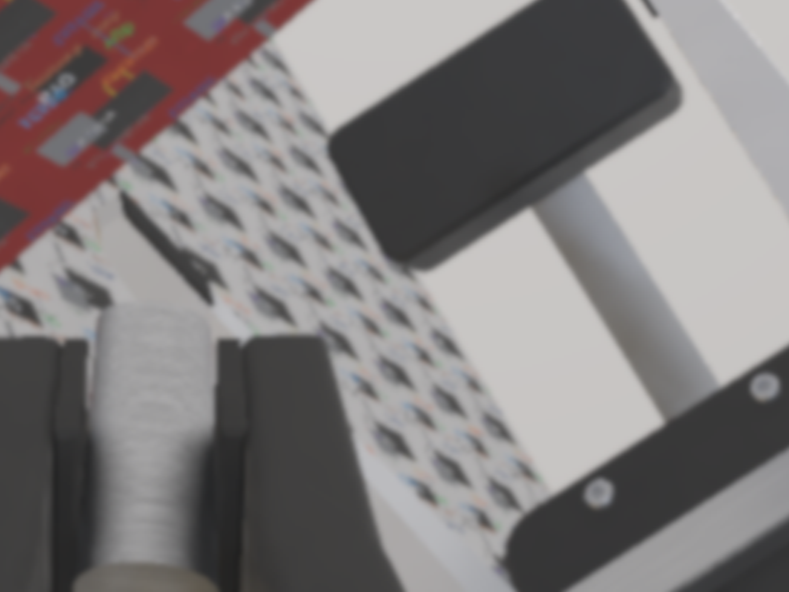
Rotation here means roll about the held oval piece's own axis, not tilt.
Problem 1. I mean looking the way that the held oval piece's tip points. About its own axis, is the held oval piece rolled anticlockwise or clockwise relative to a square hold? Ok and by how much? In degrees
7° clockwise

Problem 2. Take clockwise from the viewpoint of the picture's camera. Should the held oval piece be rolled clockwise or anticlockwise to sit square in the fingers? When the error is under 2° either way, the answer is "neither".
anticlockwise

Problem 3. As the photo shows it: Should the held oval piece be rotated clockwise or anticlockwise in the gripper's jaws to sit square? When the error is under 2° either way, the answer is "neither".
anticlockwise
